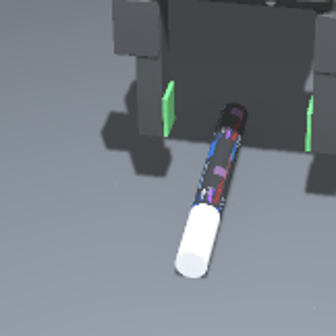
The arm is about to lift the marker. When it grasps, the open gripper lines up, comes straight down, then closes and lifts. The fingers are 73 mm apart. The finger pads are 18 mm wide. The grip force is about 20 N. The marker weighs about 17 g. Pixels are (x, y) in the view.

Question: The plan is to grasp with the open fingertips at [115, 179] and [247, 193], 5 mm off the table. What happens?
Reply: It's held firmly, and lifts cleanly.
